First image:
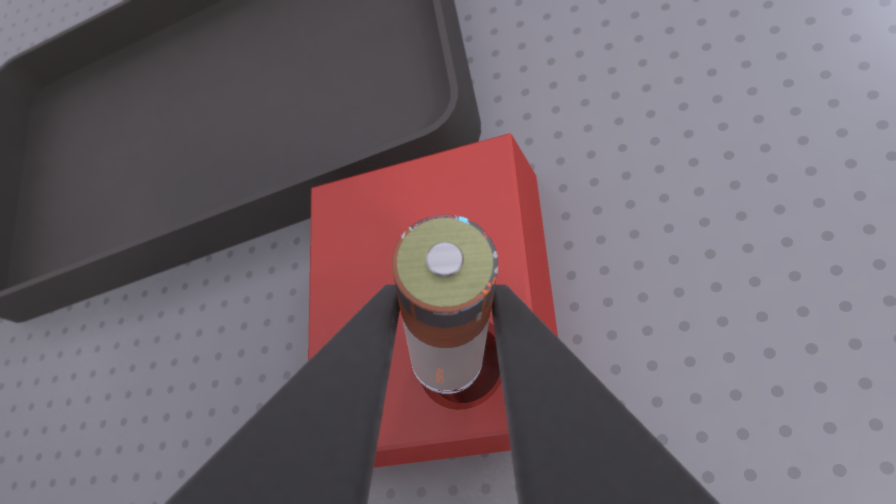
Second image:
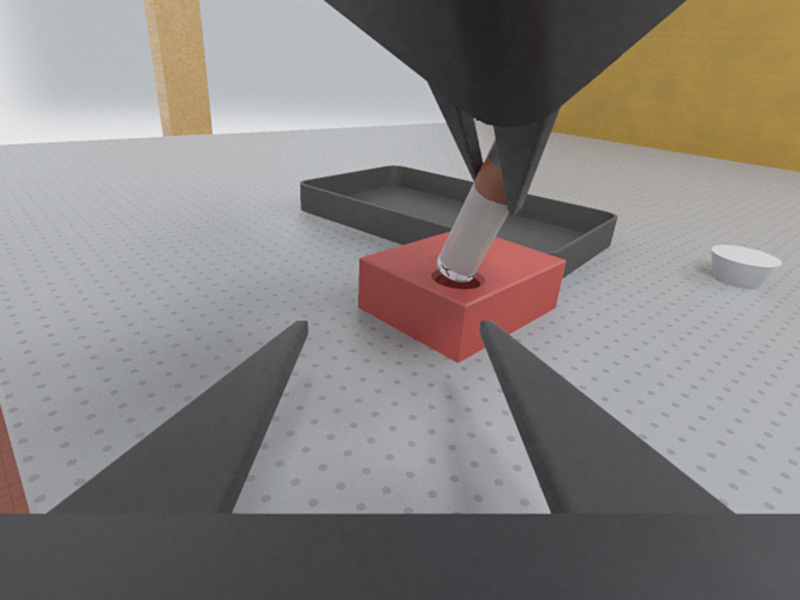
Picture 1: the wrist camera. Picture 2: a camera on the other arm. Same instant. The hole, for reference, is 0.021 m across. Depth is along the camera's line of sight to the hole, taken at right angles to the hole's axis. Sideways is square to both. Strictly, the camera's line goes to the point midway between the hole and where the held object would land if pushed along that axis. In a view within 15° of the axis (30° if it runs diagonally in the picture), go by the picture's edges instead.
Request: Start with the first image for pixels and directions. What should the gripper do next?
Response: Tilt the gripped battery's tail end 13° toward the bottom of the picture and 18° to the far side, pivoting on its tip. Move the gripped battery 1 mm toward the top of the picture and 2 mm to the near side. Then guide it straight in.
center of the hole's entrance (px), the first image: (461, 361)
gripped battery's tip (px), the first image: (446, 358)
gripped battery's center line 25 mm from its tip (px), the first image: (446, 329)
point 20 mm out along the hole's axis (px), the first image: (431, 341)
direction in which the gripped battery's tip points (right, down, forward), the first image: [0.00, 0.40, 0.92]
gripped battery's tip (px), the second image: (454, 268)
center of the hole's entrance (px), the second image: (458, 277)
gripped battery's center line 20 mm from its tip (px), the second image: (472, 235)
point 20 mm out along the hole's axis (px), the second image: (463, 236)
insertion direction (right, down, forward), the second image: [-0.06, 0.90, 0.44]
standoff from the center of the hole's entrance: 4 mm
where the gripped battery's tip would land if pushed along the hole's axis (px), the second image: (454, 275)
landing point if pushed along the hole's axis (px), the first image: (451, 361)
